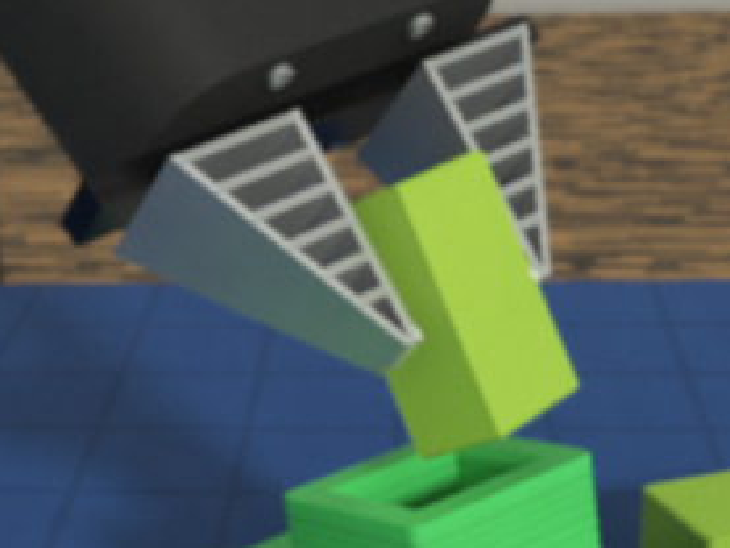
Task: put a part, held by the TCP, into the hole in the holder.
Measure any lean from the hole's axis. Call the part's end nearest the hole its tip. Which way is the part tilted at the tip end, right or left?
Right

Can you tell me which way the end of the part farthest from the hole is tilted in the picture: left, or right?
Left

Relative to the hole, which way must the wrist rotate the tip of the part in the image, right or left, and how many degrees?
Left, 16 degrees

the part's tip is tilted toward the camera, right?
yes

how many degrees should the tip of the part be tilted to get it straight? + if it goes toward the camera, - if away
-8°

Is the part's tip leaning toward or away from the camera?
It's leaning toward the camera.

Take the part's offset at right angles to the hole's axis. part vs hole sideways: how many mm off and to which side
12 mm, right

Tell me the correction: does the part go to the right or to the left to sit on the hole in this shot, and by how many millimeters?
To the left, 12 millimeters
